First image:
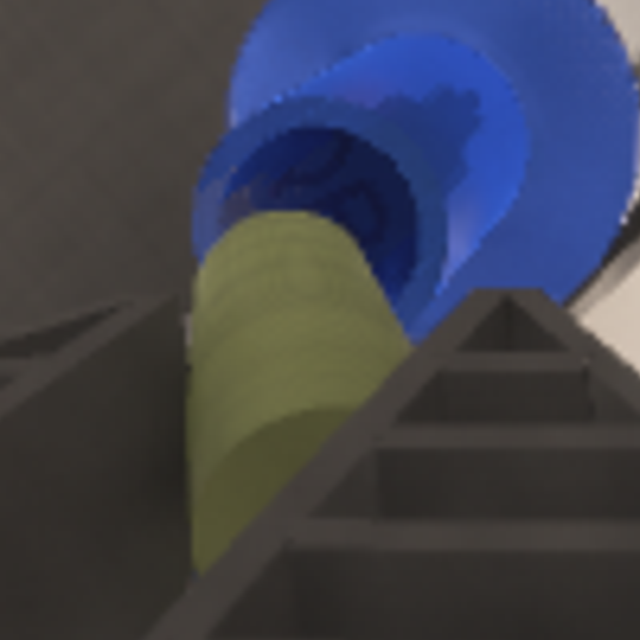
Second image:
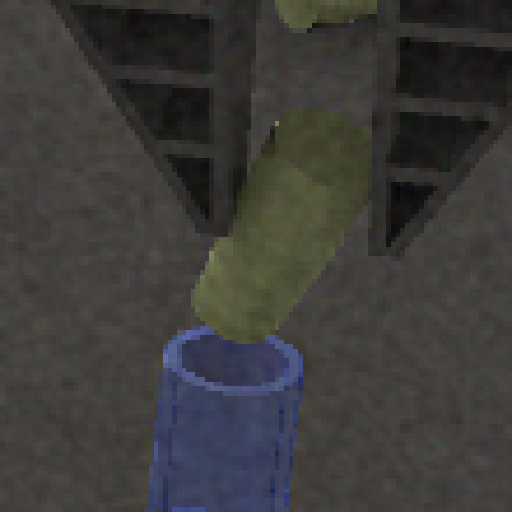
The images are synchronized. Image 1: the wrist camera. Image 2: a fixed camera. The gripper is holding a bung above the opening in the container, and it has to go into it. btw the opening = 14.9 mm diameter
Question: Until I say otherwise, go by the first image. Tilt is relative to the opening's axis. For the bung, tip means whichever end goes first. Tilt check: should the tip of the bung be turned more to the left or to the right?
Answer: right
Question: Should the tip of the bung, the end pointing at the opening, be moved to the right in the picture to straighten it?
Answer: Yes
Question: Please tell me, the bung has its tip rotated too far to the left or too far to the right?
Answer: Too far to the left.
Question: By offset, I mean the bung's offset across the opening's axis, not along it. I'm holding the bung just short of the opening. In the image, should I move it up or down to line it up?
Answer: up
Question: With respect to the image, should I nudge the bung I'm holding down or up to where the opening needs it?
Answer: up
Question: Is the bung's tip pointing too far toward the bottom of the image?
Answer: No
